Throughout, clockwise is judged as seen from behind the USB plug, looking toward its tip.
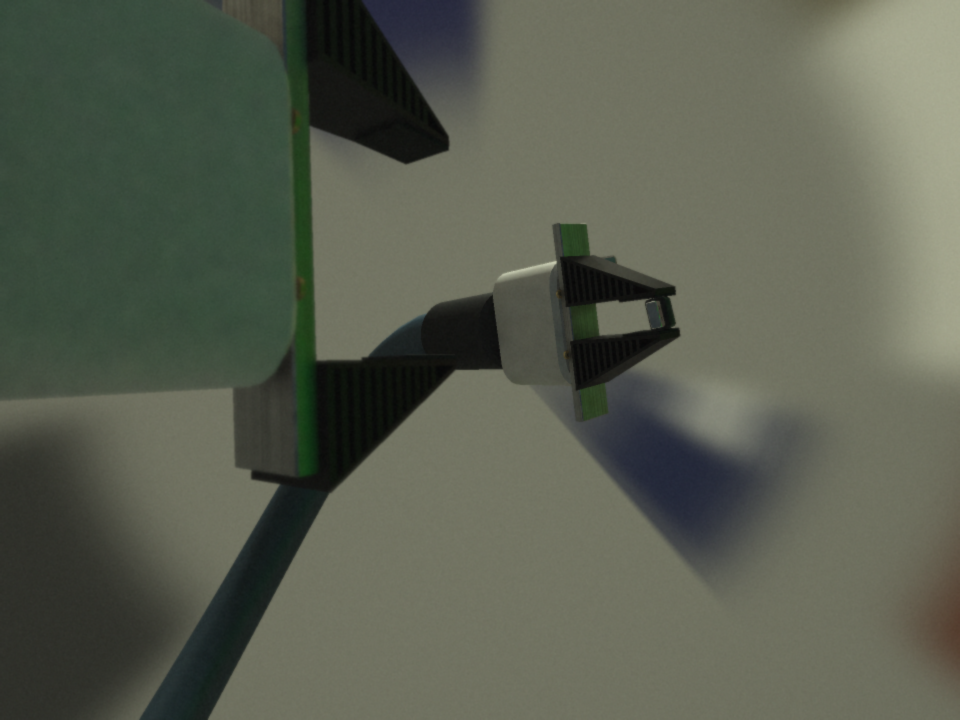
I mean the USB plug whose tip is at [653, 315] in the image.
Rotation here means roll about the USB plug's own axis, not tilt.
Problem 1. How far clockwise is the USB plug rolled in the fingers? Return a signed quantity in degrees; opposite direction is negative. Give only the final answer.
+7.1
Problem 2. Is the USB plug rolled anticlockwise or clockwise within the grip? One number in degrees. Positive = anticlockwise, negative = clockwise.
-7.1
